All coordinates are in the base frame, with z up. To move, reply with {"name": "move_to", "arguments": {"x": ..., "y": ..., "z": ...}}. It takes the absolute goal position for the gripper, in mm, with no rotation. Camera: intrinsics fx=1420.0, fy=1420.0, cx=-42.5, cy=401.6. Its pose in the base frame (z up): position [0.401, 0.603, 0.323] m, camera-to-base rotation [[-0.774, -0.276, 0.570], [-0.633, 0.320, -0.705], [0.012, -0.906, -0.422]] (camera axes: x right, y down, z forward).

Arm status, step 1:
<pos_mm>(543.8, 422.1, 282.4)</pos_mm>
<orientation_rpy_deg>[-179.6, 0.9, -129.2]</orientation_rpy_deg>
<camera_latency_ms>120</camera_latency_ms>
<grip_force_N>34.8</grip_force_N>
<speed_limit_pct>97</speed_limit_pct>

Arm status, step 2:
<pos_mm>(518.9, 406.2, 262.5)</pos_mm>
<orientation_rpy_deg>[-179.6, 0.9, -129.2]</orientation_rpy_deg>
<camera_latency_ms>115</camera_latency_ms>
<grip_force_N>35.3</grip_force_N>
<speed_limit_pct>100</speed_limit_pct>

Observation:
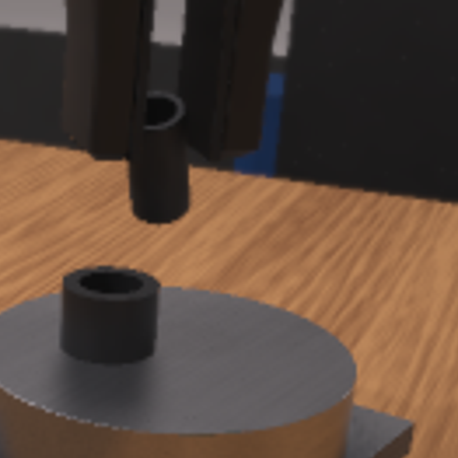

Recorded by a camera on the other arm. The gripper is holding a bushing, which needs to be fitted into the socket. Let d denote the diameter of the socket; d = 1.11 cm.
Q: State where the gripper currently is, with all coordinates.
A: (518.9, 406.2, 262.5)

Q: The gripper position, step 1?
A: (543.8, 422.1, 282.4)

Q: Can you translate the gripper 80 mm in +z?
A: {"name": "move_to", "arguments": {"x": 518.9, "y": 406.2, "z": 342.5}}
